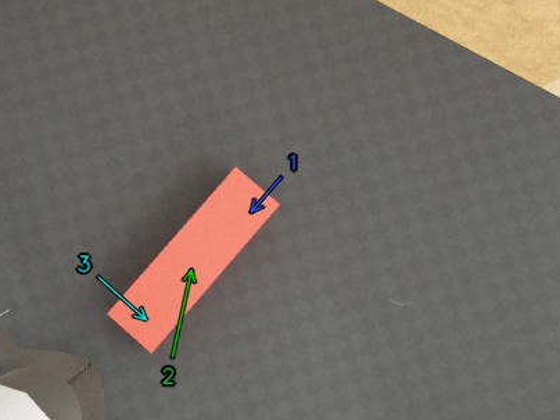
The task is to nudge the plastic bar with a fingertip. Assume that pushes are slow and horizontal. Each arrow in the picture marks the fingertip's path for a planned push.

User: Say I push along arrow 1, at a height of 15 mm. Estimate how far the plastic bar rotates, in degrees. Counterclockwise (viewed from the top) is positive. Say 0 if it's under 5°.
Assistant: 0
